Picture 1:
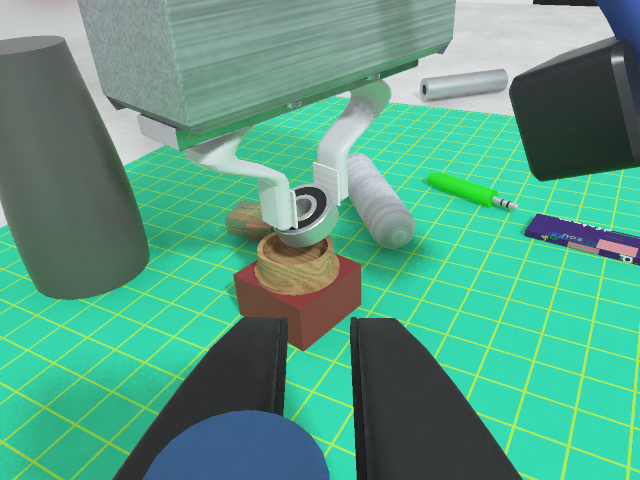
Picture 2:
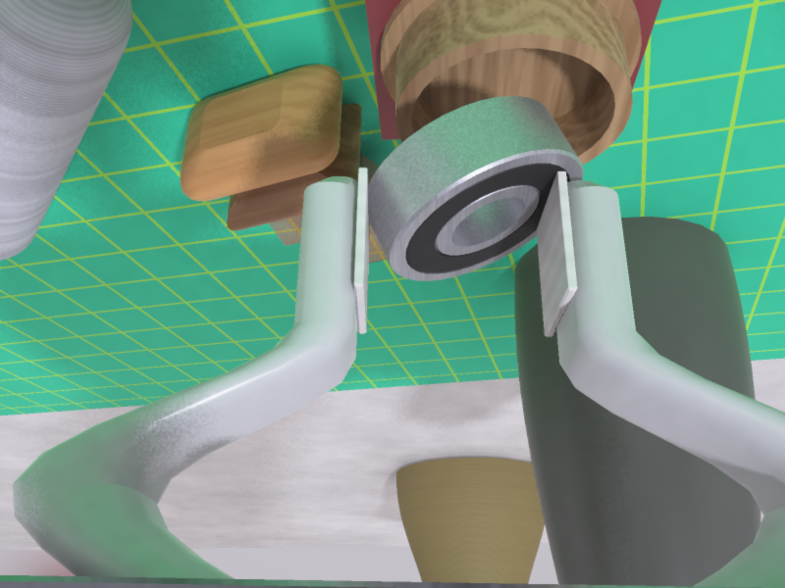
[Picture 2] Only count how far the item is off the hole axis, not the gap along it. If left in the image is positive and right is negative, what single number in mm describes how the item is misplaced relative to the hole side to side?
+6 mm

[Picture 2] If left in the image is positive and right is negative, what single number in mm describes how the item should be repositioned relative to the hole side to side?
-6 mm

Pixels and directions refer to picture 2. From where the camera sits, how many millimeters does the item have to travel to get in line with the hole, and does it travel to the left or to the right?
6 mm, to the right

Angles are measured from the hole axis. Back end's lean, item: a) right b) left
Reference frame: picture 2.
a

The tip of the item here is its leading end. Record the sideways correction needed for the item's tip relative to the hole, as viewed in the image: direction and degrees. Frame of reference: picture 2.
Right, 24°

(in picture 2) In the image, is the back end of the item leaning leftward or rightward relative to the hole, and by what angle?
Rightward, 24°

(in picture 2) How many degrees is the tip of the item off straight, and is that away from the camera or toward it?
4°, toward the camera

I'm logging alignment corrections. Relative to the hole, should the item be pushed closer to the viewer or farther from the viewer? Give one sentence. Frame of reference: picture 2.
It should be pushed farther from the viewer.

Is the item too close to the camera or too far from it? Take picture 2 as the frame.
Too close
